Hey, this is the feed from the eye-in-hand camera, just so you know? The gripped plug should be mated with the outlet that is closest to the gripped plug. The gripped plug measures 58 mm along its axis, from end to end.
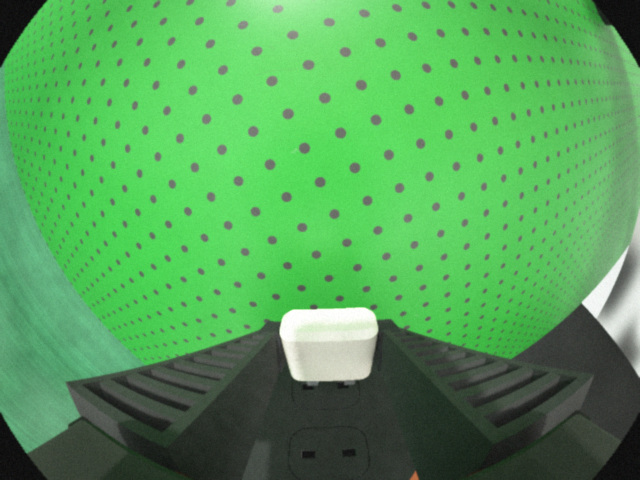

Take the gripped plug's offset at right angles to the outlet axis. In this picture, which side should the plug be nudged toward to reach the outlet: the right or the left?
It should be nudged toward the left.
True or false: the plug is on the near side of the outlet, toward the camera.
True
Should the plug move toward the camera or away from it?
away
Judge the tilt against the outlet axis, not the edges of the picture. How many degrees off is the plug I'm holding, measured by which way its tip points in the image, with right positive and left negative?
2°
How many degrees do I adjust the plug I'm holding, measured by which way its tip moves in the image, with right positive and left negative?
-2°
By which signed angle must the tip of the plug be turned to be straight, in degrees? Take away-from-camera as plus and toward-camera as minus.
+2°
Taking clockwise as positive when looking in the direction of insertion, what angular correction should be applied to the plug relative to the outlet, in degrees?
-3°
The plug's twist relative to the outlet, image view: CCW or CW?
CW
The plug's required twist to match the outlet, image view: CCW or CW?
CCW
